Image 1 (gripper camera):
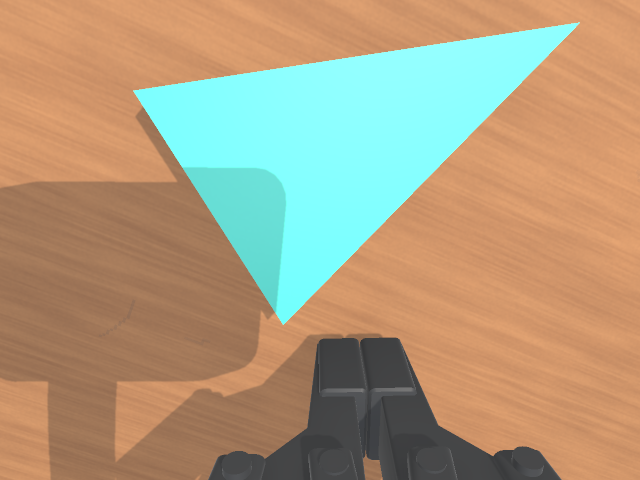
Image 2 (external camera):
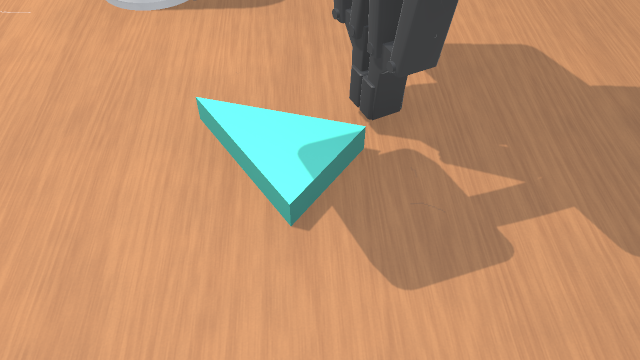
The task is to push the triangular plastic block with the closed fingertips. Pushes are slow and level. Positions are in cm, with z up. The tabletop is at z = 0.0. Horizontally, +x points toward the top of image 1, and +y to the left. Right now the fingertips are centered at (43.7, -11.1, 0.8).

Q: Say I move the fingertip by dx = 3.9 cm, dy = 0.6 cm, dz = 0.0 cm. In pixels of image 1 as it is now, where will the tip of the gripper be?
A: (336, 213)

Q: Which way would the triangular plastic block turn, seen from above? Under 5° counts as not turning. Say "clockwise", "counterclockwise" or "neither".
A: clockwise

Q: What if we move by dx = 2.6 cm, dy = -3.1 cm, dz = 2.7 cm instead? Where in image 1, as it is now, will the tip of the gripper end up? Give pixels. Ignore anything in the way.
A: (564, 332)

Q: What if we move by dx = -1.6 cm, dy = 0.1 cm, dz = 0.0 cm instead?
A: (353, 424)
